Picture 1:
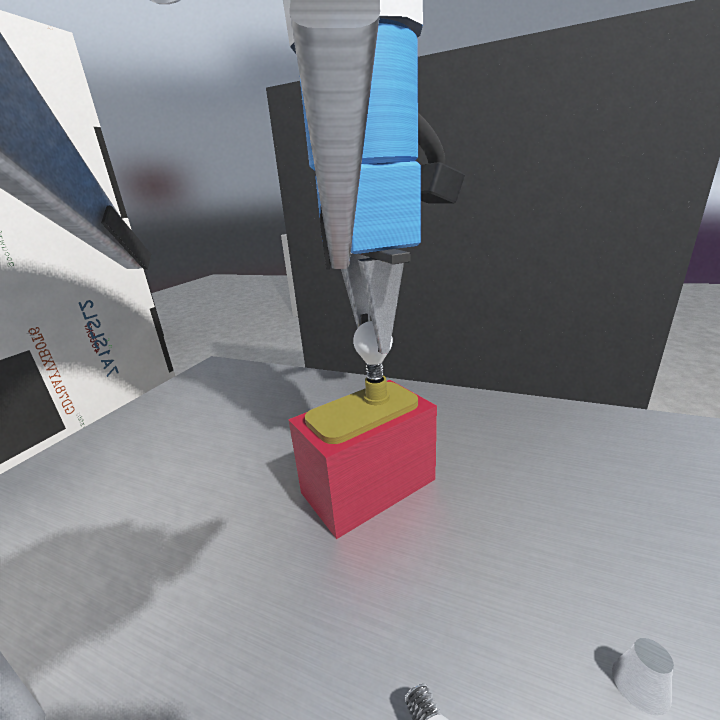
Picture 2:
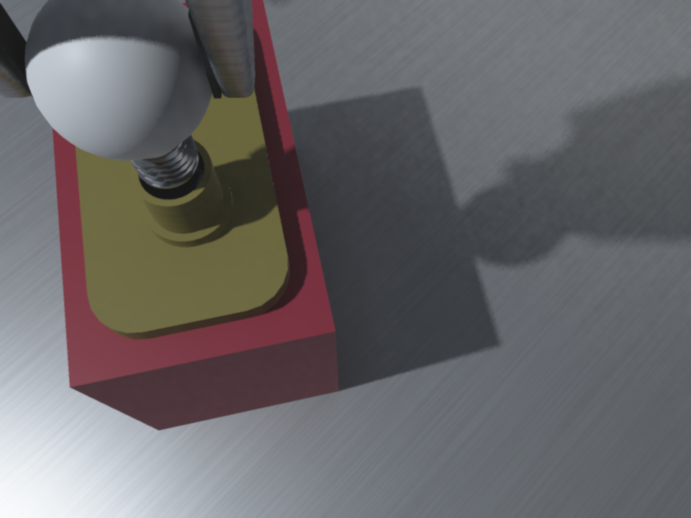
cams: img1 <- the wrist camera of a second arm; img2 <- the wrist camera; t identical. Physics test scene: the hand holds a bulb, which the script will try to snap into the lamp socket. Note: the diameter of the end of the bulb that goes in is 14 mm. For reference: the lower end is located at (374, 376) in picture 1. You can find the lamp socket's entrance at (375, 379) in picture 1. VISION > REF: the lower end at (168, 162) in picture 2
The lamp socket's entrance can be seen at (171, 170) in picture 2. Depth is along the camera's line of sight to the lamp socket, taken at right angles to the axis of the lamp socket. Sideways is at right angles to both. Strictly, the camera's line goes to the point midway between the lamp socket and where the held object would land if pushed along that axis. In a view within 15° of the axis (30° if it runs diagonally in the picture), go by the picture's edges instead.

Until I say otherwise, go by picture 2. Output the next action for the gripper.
It's lined up and straight, so guide it straight in.
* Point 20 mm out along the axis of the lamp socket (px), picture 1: (374, 357)
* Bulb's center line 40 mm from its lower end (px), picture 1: (372, 331)
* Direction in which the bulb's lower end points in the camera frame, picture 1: [0.07, 0.91, 0.41]
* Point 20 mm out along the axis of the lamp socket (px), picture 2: (146, 120)
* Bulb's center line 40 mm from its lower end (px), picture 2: (108, 40)
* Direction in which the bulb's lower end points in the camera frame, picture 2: [0.00, 0.37, 0.93]
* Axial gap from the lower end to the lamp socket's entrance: 3 mm
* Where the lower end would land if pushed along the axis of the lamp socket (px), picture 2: (171, 168)
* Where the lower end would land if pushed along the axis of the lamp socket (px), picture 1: (375, 379)
